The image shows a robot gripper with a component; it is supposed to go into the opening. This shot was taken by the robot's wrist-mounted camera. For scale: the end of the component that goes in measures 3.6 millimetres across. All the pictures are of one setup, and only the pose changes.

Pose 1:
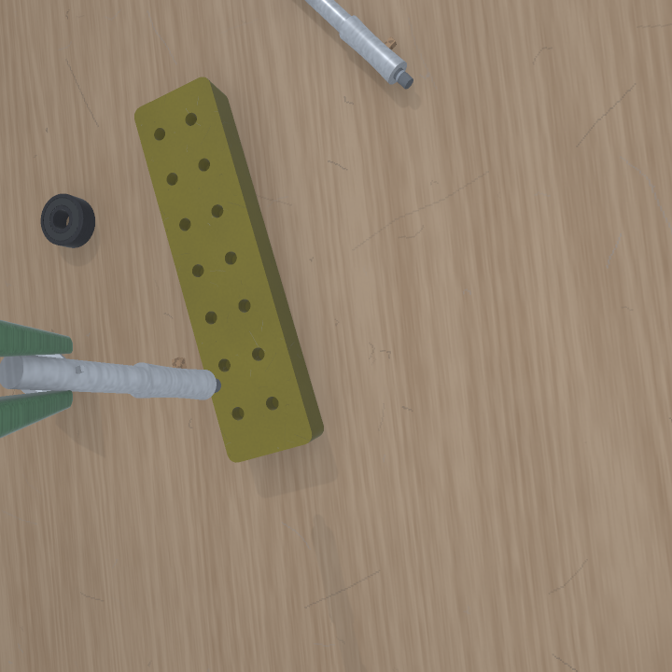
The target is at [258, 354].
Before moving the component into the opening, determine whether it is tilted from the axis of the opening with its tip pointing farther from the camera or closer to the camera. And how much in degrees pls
Closer, 5.4 degrees

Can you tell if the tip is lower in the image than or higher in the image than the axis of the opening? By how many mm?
Lower, 7 mm
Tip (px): [215, 385]
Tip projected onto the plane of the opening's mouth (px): [259, 377]
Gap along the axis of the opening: 27 mm

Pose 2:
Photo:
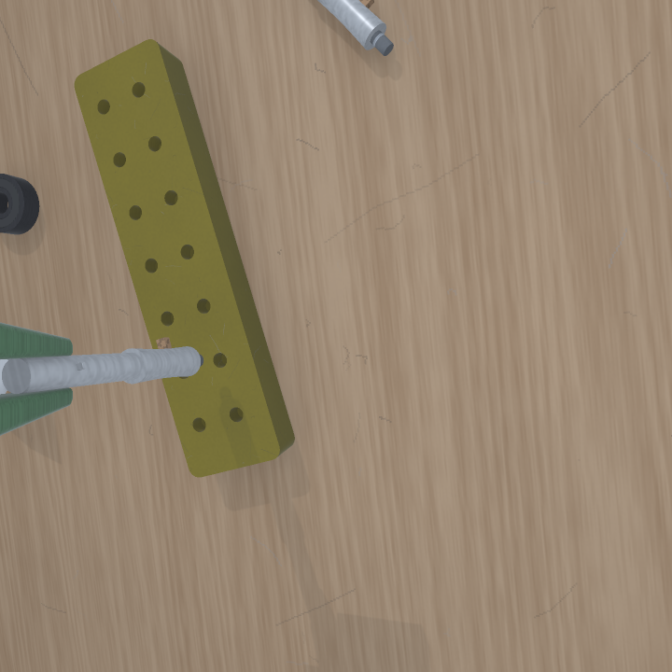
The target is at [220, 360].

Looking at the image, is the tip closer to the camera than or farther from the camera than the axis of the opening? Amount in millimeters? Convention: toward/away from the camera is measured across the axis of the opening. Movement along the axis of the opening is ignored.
Farther, 2 mm

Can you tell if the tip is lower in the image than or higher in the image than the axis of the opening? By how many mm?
Higher, 1 mm
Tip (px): [197, 360]
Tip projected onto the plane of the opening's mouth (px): [213, 356]
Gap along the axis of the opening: 9 mm

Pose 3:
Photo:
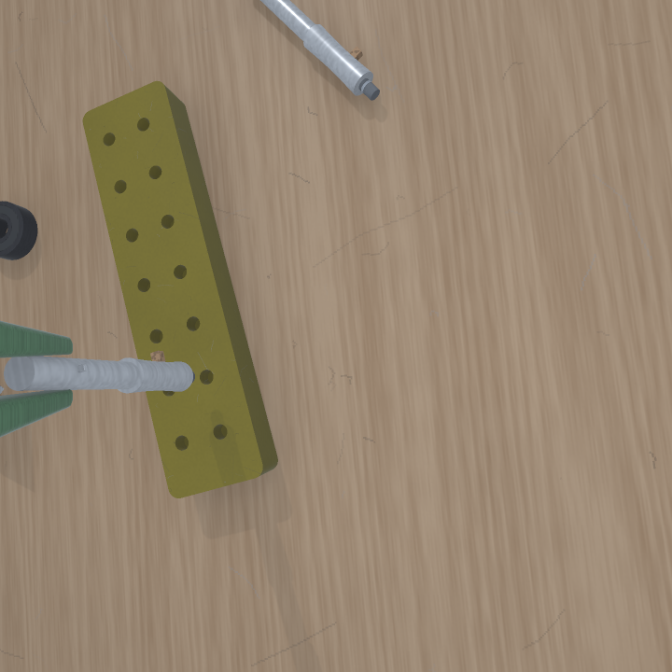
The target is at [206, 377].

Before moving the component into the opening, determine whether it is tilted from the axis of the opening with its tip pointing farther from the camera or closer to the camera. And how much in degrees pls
Farther, 0.9 degrees

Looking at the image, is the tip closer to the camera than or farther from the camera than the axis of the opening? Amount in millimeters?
0 mm

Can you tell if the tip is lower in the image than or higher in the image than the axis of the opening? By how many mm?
0 mm
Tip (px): [189, 376]
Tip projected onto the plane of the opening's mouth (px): [205, 376]
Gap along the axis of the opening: 9 mm

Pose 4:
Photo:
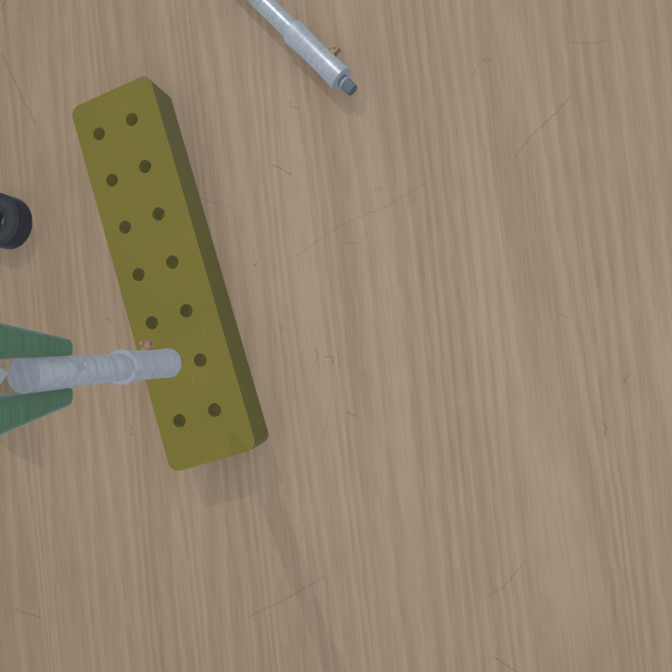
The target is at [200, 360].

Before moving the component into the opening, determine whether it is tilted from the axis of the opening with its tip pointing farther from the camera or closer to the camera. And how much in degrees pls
Farther, 4.3 degrees

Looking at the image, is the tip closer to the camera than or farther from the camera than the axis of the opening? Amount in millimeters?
Closer, 3 mm
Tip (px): [176, 362]
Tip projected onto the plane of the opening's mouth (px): [209, 359]
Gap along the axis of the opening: 20 mm

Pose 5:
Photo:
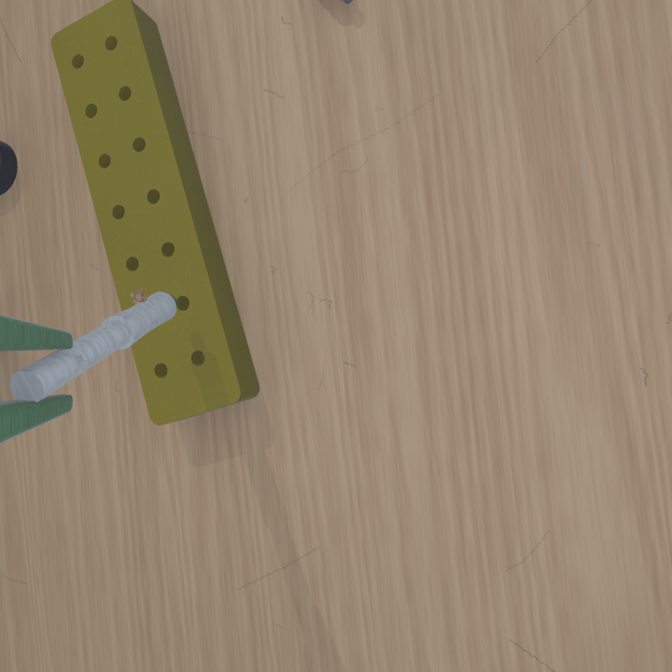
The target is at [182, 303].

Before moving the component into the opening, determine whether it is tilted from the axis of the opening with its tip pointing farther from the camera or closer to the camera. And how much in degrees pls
Farther, 11.1 degrees

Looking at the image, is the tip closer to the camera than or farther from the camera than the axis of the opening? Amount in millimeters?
Closer, 1 mm

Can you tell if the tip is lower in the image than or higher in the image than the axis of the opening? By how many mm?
0 mm
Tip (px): [170, 301]
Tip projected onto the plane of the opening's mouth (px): [186, 303]
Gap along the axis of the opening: 7 mm

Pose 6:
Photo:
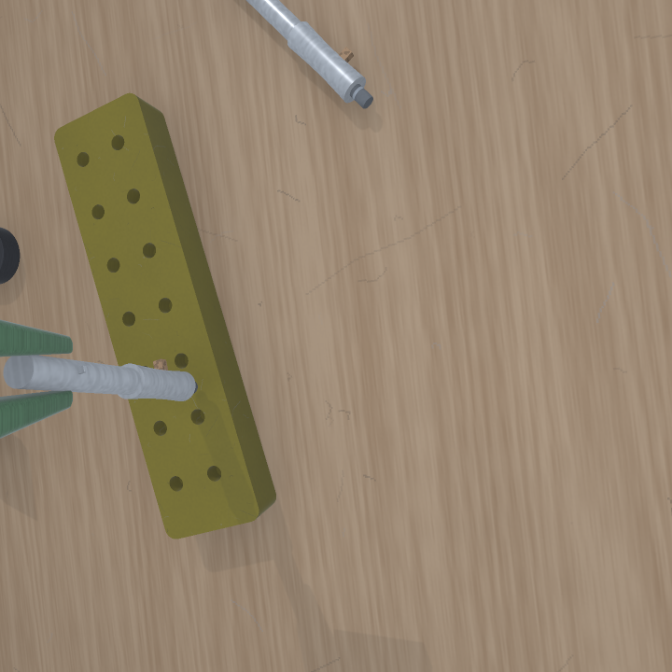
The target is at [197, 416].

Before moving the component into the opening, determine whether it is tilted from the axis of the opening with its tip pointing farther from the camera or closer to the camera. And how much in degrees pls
Farther, 4.4 degrees

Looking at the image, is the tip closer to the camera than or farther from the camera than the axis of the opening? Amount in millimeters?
Closer, 2 mm

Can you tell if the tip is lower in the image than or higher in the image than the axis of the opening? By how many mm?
Higher, 8 mm
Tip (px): [191, 387]
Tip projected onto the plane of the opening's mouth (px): [197, 385]
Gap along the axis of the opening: 3 mm

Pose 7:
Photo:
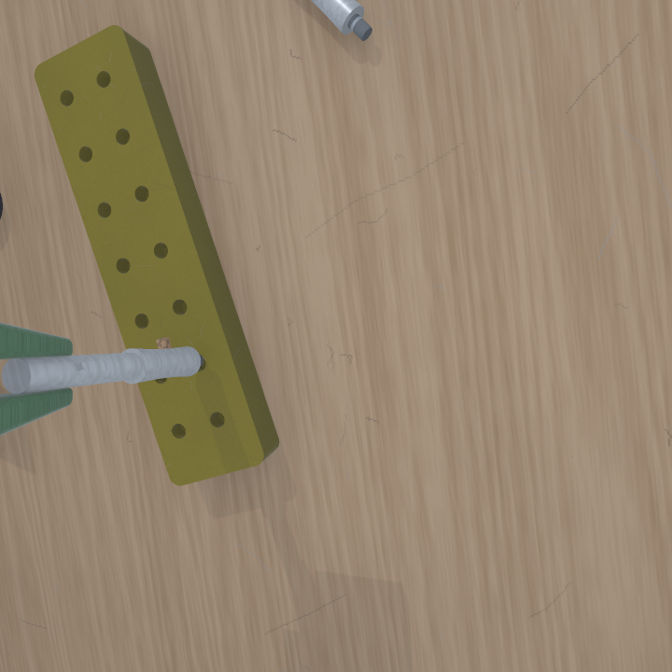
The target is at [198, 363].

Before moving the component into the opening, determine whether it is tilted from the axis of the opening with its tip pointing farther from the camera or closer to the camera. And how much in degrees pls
Closer, 0.5 degrees

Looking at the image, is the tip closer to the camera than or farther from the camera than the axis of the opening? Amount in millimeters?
Closer, 1 mm

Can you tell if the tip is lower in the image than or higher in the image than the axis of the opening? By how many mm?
Higher, 1 mm
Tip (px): [197, 360]
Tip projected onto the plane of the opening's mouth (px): [200, 359]
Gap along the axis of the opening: 1 mm

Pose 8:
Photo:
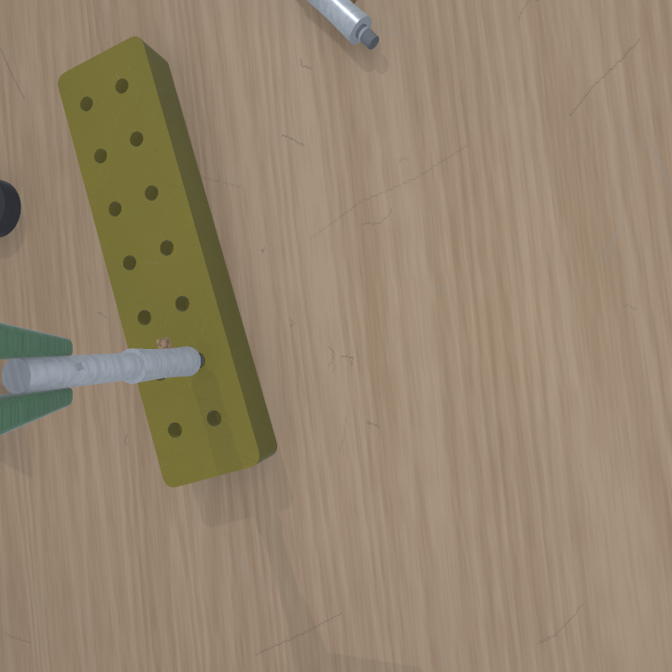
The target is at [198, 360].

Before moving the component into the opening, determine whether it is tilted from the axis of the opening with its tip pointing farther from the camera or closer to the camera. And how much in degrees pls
0.0 degrees

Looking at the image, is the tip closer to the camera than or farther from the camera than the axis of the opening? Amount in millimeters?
0 mm

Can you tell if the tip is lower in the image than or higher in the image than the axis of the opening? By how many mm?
0 mm
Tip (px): [197, 360]
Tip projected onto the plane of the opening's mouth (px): [198, 360]
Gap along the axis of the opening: 0 mm
